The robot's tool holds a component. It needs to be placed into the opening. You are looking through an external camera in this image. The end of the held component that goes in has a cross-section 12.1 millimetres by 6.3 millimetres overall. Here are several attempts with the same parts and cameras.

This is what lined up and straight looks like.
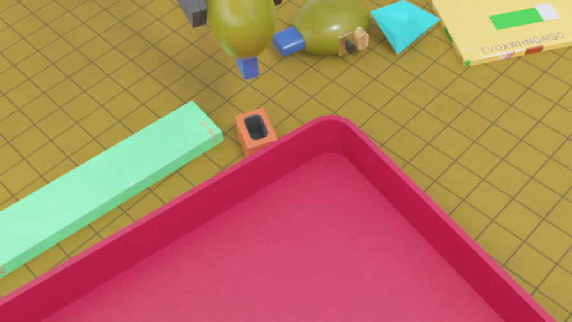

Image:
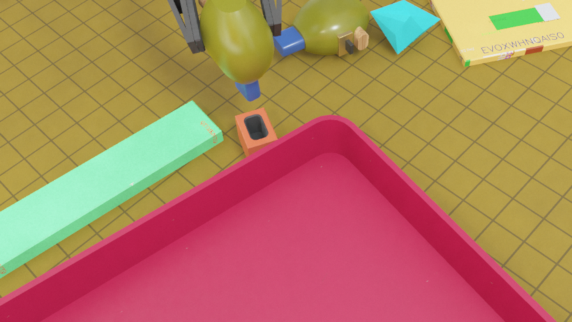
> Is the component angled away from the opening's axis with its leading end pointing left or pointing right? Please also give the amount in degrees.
Right, 3 degrees
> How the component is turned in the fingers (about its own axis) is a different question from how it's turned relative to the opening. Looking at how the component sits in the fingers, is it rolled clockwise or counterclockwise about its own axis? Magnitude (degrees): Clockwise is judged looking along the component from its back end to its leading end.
Counterclockwise, 21 degrees
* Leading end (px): (248, 90)
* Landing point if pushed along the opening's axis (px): (252, 115)

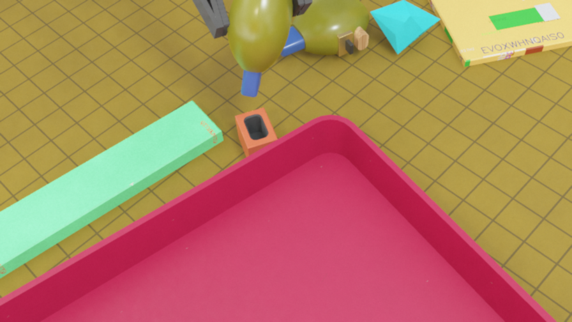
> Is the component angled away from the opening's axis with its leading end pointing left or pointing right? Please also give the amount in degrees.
Left, 15 degrees
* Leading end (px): (250, 89)
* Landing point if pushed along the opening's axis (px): (255, 127)

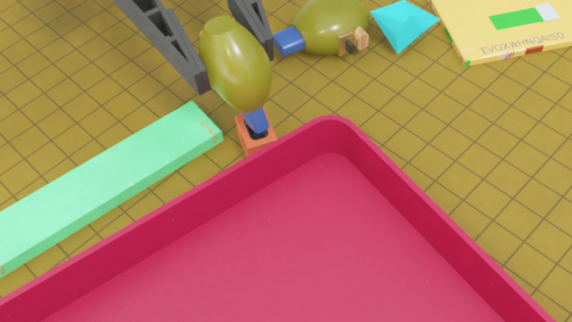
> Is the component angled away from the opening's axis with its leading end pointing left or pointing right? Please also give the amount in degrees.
Right, 10 degrees
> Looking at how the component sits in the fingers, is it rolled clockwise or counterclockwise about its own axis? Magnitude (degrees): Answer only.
Counterclockwise, 5 degrees
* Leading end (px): (257, 124)
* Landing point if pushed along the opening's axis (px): (259, 135)

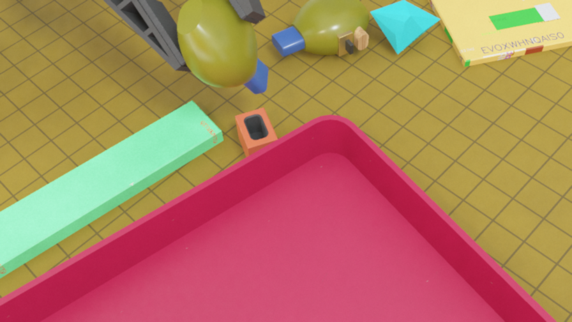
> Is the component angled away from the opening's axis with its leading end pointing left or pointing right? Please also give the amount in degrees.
Right, 28 degrees
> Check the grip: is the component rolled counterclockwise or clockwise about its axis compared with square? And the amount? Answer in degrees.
Clockwise, 27 degrees
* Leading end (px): (261, 80)
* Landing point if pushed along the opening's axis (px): (265, 112)

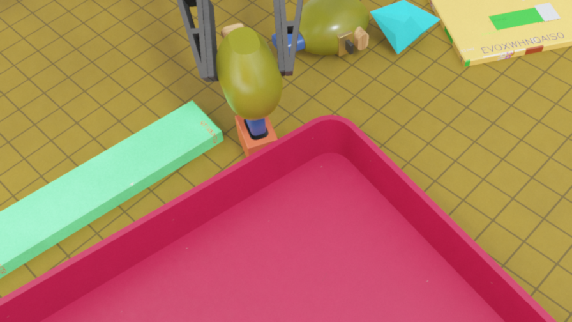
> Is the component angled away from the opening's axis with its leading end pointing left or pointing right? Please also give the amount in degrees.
0 degrees
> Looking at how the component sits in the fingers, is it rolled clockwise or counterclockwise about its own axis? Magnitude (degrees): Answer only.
Counterclockwise, 16 degrees
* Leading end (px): (255, 124)
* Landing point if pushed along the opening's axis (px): (256, 127)

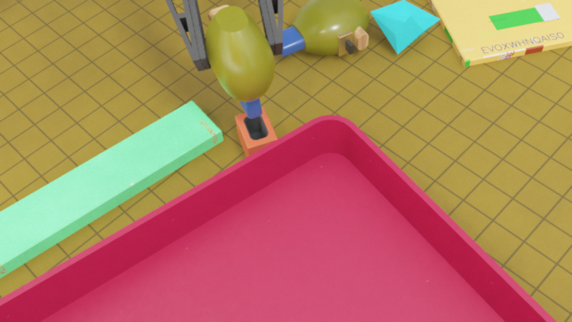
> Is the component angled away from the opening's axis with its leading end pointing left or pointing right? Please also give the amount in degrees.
Right, 3 degrees
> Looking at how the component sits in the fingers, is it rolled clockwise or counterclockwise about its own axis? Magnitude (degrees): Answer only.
Counterclockwise, 13 degrees
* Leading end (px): (251, 108)
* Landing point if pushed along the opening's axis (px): (253, 121)

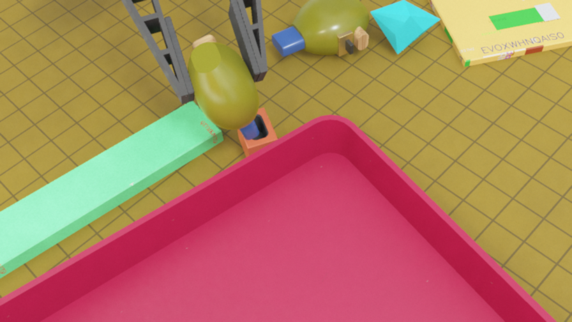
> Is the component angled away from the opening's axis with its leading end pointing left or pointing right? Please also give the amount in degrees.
Right, 14 degrees
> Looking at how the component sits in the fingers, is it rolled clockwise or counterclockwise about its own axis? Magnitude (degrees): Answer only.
0 degrees
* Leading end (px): (249, 128)
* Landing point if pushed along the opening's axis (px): (249, 129)
